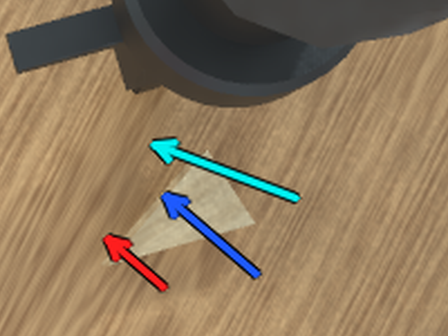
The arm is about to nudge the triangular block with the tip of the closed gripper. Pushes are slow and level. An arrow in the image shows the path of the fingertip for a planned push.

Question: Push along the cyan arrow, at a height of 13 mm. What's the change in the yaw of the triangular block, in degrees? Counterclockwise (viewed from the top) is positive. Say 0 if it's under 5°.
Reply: 33

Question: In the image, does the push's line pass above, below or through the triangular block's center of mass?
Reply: Above it

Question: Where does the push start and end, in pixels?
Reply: From (295, 198) to (155, 144)
